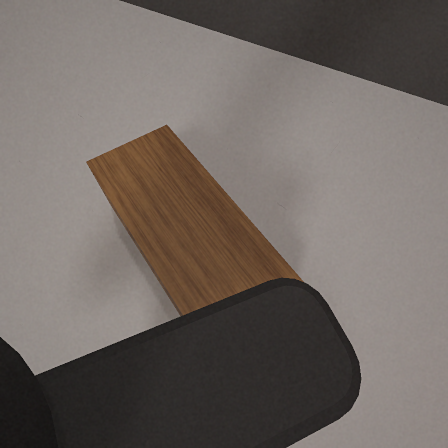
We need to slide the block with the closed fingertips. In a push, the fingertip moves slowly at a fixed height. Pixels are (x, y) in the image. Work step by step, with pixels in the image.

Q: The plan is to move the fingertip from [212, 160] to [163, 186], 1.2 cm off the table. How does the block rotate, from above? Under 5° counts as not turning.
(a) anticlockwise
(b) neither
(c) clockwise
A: Center of mass: [188, 237]
Looking along the push, its line passes 5.4 cm right of the center of mass.
Pushing on the right turns it counterclockwise.
Answer: a
